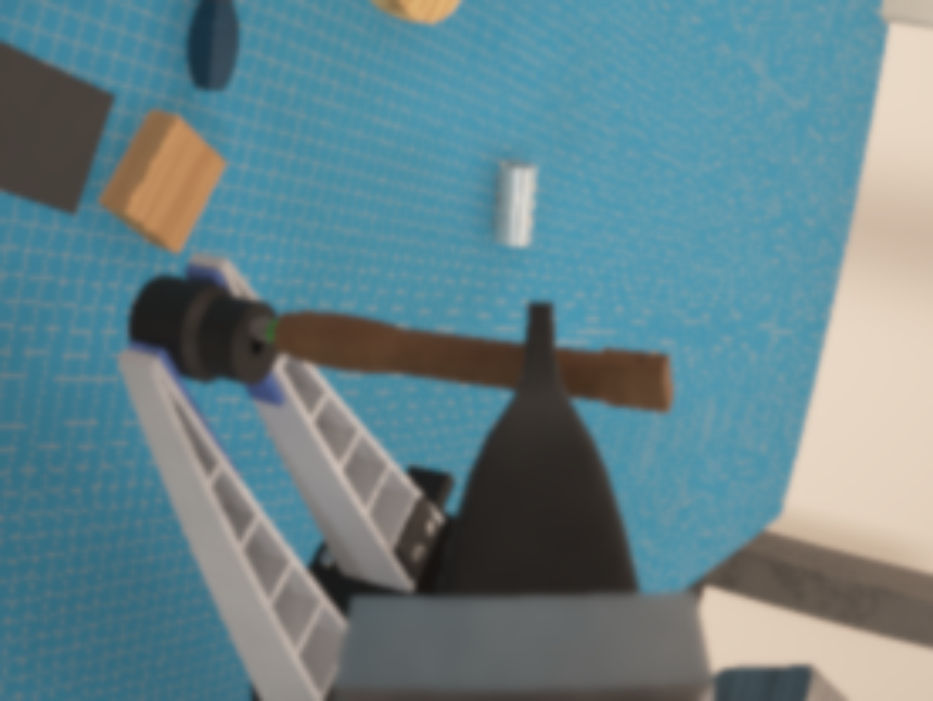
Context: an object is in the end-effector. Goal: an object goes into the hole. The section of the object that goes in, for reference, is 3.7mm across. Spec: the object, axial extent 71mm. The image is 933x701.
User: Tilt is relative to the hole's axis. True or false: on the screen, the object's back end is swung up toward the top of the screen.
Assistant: True

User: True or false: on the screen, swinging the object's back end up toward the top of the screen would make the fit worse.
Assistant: True

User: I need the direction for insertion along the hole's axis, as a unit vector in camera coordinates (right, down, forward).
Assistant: [-0.94, -0.06, 0.32]

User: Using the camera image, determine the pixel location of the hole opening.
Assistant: (257, 343)

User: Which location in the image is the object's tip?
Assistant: (252, 327)

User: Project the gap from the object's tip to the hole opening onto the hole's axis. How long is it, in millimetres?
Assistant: 0.9 mm

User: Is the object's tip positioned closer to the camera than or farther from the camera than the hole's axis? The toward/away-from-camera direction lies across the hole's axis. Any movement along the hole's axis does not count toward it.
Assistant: Closer

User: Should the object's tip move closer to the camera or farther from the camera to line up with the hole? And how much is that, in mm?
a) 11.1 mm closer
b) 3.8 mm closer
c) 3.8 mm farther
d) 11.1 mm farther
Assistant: c

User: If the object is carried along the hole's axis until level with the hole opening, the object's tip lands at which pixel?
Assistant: (247, 326)

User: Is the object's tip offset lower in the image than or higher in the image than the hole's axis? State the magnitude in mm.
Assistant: 2.5 mm higher

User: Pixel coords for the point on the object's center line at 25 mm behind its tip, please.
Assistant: (382, 348)

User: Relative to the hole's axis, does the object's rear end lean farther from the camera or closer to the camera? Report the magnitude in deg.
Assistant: 0°

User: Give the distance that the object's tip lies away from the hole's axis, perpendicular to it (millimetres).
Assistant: 4.6
